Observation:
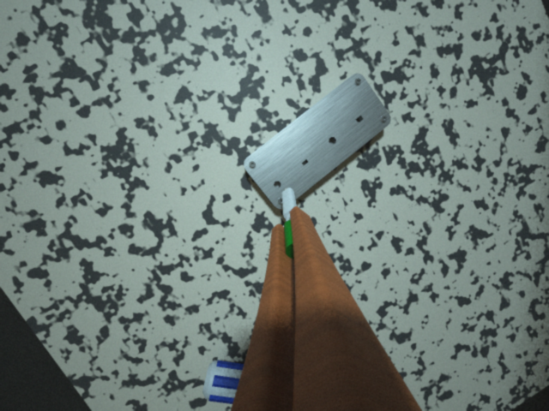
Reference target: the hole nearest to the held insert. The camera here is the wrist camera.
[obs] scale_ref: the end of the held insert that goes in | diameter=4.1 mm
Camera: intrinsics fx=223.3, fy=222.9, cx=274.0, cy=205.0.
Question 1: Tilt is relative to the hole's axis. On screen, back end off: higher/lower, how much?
Lower, 23.8°
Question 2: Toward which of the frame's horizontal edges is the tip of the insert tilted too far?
Toward the top edge
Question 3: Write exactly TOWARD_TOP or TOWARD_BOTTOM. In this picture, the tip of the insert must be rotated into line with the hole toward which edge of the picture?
TOWARD_BOTTOM
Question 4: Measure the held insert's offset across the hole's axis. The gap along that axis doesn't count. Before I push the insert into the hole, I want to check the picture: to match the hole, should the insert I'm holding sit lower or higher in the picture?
higher
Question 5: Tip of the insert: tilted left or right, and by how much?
Right by 5.1°
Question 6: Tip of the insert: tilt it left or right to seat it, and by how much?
Left by 5.1°
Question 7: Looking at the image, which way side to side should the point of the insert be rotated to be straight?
Left
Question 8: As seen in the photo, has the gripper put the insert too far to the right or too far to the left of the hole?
It has put it too far to the right.
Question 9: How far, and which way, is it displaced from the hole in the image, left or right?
6 mm right
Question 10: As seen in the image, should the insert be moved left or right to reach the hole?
Left
